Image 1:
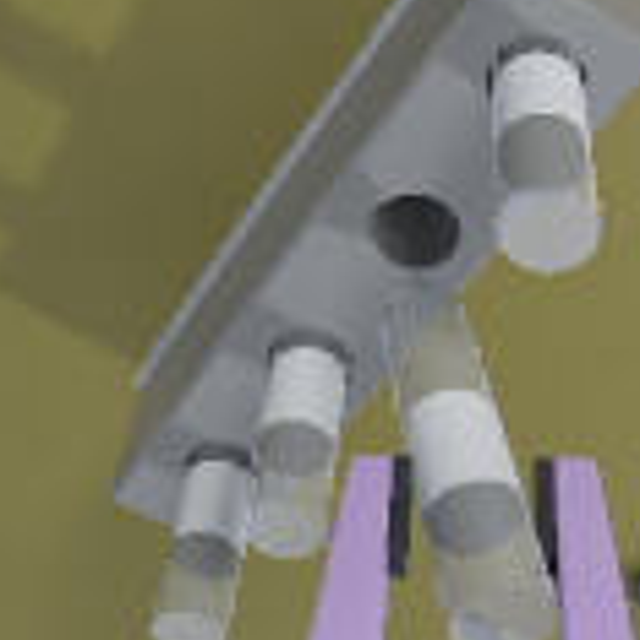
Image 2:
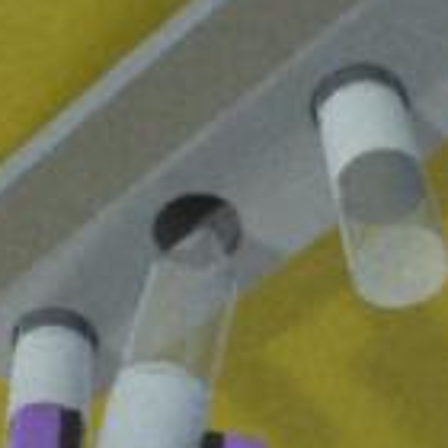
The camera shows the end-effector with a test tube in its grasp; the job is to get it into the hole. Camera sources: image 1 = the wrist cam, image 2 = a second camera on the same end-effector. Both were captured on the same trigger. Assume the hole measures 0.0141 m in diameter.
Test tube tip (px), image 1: [412, 283]
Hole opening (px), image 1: [414, 233]
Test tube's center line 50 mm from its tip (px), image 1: [470, 500]
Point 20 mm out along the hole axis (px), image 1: [407, 310]
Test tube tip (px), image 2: [206, 236]
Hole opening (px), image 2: [198, 231]
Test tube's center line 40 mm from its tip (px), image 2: [154, 423]
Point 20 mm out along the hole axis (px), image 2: [202, 313]
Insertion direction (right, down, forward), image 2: [0.01, -0.55, 0.83]
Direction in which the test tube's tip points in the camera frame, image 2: [0.21, -0.56, 0.81]
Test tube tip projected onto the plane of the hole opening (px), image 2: [204, 208]
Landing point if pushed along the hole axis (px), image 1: [414, 256]
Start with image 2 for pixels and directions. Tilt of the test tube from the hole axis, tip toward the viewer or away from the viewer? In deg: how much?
0 degrees
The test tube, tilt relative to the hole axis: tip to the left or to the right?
Right
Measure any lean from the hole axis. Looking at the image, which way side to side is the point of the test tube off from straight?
Right
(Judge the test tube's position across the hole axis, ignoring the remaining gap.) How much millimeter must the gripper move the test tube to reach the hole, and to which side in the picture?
1.2 mm to the left
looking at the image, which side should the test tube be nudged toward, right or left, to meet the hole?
left
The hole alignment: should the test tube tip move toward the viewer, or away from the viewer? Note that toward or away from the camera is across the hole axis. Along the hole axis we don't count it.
Away
